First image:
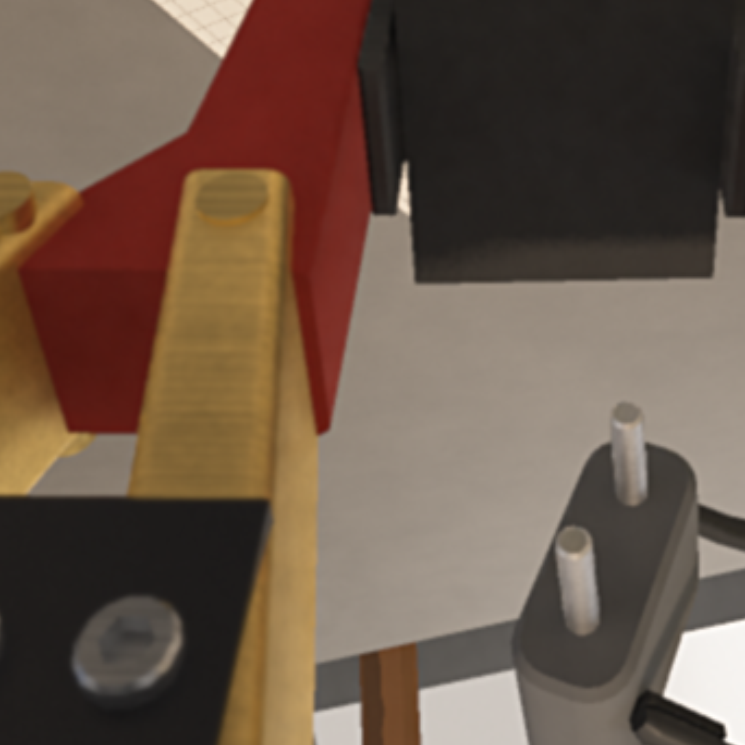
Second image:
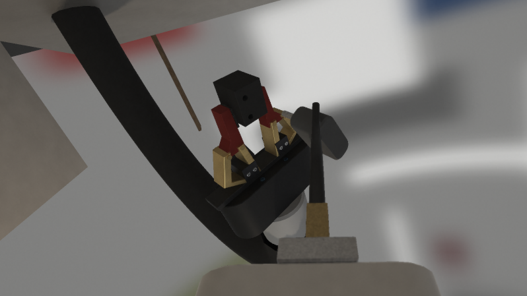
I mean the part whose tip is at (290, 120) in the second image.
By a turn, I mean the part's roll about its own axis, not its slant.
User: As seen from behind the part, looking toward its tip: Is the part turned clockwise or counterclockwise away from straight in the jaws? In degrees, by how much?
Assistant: Counterclockwise, 29 degrees
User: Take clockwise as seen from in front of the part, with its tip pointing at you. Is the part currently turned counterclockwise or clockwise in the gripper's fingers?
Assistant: Clockwise
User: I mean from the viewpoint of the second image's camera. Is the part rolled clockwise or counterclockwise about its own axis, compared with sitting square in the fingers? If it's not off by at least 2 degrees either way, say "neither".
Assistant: Counterclockwise
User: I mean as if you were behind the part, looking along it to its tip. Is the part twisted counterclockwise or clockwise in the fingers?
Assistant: Counterclockwise
